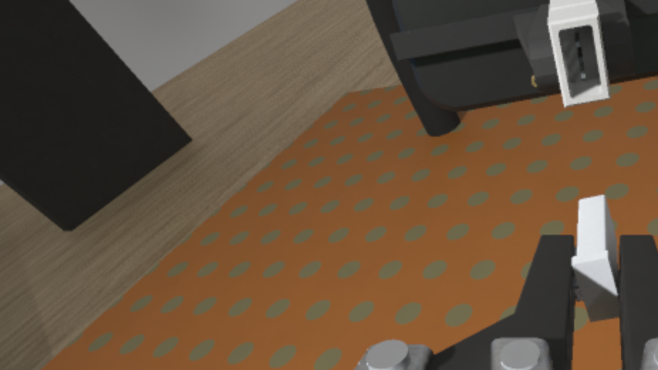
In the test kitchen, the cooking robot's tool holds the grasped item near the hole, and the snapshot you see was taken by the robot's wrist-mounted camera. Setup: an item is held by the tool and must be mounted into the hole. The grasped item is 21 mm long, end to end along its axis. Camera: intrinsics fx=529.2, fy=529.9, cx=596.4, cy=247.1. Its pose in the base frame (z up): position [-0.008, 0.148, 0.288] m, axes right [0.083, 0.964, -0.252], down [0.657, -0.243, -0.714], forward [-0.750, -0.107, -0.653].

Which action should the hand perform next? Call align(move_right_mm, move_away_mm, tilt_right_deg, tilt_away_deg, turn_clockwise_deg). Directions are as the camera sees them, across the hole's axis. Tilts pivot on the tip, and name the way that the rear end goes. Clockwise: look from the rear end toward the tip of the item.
align(-0.3, -29.0, 3, 0, 4)

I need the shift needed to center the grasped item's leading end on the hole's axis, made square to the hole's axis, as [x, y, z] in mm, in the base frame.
[-3.4, 4.9, 28.4]

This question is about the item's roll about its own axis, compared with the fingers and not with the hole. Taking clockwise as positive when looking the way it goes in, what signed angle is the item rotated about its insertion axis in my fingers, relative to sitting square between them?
-13°

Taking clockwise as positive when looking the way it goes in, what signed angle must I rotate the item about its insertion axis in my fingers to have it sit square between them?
13°

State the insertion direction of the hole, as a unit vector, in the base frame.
[-0.99, 0.00, -0.12]

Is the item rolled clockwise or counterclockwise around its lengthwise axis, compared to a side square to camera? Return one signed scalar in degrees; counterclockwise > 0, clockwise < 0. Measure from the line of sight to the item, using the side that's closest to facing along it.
13

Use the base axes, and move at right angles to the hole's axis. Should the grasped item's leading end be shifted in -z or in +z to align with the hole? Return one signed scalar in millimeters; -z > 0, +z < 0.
-28.4

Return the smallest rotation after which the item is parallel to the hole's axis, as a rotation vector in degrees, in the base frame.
[0, 1, 3]
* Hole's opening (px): [580, 63]
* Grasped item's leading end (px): [598, 220]
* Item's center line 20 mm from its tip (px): [598, 287]
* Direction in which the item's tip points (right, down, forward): [0.00, -0.57, 0.82]
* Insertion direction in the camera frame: [-0.05, -0.57, 0.82]

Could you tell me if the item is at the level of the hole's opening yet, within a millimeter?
Yes
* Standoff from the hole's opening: 0.3 mm
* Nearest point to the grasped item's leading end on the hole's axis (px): [581, 63]
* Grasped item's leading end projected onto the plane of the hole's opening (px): [598, 219]
